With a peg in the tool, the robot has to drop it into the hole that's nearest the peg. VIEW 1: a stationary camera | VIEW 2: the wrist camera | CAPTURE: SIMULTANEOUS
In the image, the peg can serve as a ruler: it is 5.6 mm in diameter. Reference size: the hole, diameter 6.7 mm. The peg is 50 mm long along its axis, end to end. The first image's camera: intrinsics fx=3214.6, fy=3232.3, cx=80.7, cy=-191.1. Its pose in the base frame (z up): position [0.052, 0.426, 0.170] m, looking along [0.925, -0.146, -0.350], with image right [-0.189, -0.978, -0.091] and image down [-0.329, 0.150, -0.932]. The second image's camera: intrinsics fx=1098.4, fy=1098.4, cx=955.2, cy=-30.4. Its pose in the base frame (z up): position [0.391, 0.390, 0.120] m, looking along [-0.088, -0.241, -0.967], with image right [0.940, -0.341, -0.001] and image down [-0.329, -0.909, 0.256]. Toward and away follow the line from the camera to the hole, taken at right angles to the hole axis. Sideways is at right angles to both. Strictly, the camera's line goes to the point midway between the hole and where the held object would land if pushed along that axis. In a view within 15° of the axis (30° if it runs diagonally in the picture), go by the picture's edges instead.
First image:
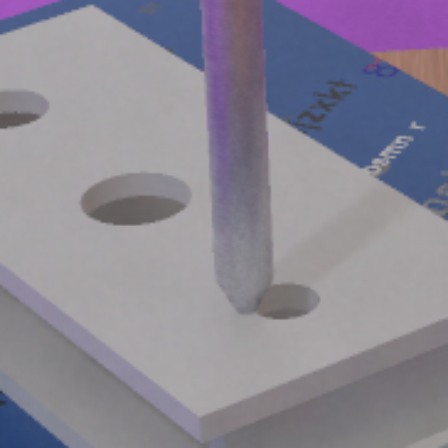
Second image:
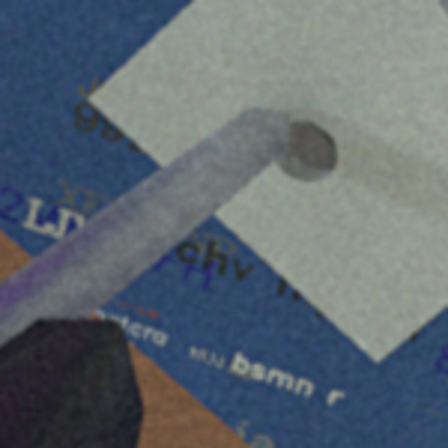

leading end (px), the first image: (246, 309)
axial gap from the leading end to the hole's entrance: 0.2 mm
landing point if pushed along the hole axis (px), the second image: (280, 119)
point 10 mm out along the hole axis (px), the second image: (241, 197)
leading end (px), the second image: (279, 120)

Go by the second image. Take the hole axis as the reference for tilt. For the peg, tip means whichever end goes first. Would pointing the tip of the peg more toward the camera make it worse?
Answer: No

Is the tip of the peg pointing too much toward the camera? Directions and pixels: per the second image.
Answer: No
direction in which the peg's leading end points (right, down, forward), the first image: [0.06, 0.95, 0.30]
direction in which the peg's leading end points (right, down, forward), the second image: [-0.06, -0.28, 0.96]
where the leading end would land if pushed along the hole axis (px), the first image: (246, 311)
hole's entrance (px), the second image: (304, 151)
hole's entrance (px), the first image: (284, 301)
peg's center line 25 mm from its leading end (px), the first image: (234, 61)

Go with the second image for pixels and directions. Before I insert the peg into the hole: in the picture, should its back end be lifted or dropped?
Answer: Lifted
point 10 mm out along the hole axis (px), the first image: (277, 206)

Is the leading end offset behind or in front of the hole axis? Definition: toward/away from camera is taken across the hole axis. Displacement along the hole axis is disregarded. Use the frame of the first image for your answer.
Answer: in front
